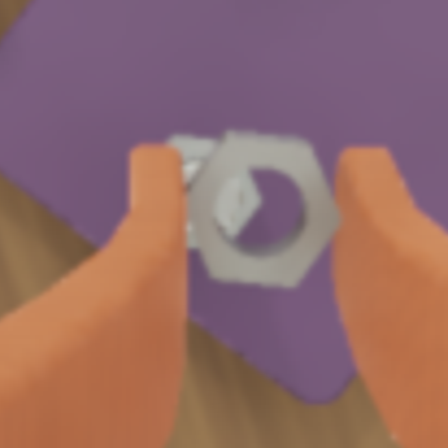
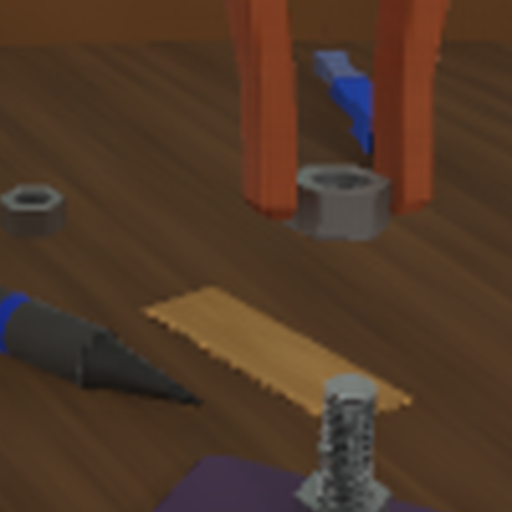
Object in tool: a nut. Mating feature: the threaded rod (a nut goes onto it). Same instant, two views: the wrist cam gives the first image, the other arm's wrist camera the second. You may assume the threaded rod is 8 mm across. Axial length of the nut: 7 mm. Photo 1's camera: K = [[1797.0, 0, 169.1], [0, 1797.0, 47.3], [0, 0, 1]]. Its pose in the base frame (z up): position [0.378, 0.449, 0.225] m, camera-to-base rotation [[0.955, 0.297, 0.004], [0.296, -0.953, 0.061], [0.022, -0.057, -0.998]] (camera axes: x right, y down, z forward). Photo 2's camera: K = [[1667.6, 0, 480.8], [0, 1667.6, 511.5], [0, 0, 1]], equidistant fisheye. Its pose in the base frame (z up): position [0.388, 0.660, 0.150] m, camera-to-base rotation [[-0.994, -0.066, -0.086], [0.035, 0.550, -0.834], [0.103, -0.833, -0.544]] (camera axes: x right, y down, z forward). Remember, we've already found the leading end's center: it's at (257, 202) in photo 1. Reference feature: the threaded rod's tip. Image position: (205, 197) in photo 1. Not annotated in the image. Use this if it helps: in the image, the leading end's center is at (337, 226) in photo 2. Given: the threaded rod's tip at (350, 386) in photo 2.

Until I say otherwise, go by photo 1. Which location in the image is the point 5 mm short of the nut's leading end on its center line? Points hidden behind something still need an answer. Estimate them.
(260, 209)
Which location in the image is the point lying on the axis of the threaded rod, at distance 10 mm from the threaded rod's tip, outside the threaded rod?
(209, 200)
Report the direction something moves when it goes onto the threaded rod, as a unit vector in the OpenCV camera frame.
[-0.02, 0.06, 1.00]
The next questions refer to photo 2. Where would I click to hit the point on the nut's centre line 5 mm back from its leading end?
(339, 192)
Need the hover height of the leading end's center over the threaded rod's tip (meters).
0.0258
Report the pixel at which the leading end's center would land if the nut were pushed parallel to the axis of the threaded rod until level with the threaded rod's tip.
(326, 388)
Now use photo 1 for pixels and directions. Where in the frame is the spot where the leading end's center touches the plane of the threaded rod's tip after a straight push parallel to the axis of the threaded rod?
(240, 195)
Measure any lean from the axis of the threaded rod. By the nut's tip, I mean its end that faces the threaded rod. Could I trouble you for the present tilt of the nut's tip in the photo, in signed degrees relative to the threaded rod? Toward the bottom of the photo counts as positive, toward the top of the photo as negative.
-6°
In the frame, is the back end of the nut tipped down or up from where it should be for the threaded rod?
down
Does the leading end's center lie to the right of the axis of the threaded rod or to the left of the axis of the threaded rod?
Right
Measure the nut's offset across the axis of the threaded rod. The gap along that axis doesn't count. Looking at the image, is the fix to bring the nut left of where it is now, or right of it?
The fix is to bring it left.
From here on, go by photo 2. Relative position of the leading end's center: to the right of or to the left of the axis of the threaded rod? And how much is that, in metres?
0.0036 m left
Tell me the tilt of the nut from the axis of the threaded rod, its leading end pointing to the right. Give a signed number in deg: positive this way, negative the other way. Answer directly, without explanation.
0
